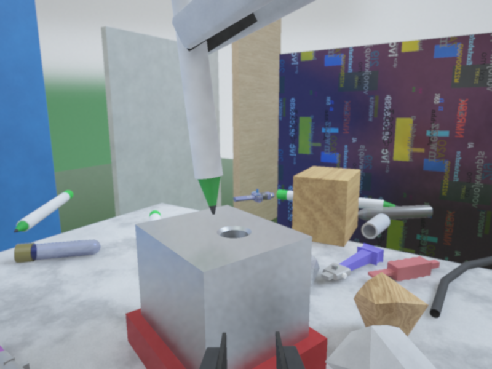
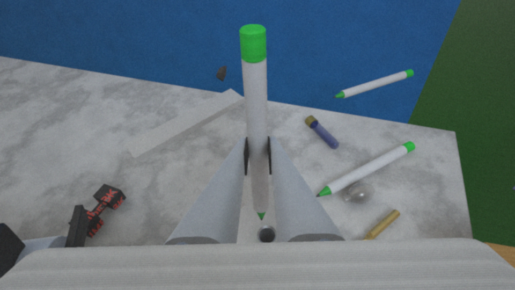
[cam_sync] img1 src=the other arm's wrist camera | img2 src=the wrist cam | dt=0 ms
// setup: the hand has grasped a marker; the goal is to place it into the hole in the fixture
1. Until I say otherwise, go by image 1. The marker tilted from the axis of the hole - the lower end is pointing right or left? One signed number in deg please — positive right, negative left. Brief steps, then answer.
Lower end at (213, 214)
50 mm back along its center line: (198, 97)
If it were straight, that would be at (211, 96)
The difference has a component of 12.4 px left
At about 2.44 px/mm, that's 12.4 / 2.44 = 5.1 mm
Its top leans asin(5.1 / 50) = 6° that way, so its lower end points right
Answer: 6

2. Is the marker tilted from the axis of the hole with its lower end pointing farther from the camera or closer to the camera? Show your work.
If it were straight, the marker would be seen about 73° from end-on
It's seen about 76° from end-on
Its top leans 76 - 73 = 3° farther from the camera, so its lower end points closer to the camera
Answer: closer

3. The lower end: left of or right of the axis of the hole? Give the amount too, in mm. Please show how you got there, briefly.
Lower end at (213, 214), hole at (234, 231)
Gap along the axis ≈ 8.7 mm
Pushed straight in, it lands at (214, 233)
Its miss has a component of 20.1 px left
Scale that way ≈ 2.26 px/mm
Offset = 20.1 / 2.26 = 8.9 mm
Answer: left, 8.9 mm

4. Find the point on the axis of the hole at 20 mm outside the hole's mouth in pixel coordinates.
(233, 188)

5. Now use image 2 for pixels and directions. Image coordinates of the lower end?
(261, 219)

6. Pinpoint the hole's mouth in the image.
(266, 234)

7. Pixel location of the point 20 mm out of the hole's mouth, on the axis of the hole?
(265, 222)

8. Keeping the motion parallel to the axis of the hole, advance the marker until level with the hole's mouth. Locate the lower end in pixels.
(262, 225)
